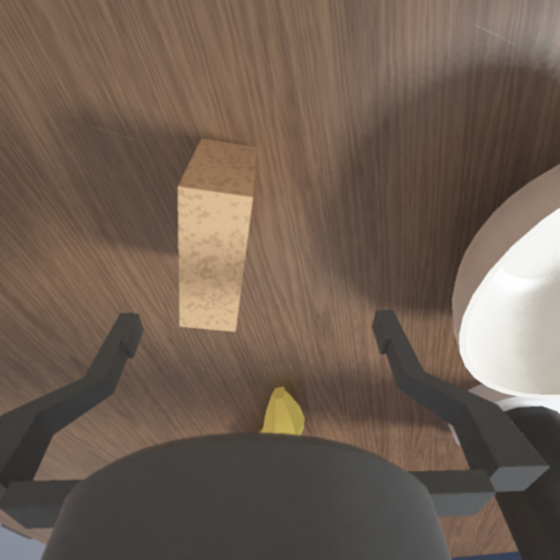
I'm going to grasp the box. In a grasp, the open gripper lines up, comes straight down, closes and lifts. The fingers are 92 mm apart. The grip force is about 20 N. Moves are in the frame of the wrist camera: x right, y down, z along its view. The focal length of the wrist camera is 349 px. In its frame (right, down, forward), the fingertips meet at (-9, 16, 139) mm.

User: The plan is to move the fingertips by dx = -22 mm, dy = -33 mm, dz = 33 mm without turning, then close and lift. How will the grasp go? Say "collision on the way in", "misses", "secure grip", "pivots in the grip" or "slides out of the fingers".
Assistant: secure grip

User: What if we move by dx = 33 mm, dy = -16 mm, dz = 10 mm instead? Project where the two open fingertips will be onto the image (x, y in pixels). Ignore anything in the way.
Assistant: (229, 279) and (443, 277)

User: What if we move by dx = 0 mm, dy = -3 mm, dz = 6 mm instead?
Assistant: (147, 313) and (369, 310)

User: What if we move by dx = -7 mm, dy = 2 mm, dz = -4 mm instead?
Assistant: (119, 328) and (358, 325)

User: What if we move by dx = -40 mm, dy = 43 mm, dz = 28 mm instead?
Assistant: (81, 404) and (275, 401)

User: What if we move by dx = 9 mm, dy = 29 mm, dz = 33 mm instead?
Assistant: (185, 372) and (372, 368)

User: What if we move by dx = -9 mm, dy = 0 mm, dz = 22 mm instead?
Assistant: (140, 315) and (339, 313)

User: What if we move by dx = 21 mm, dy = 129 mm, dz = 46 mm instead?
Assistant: (216, 556) and (390, 550)
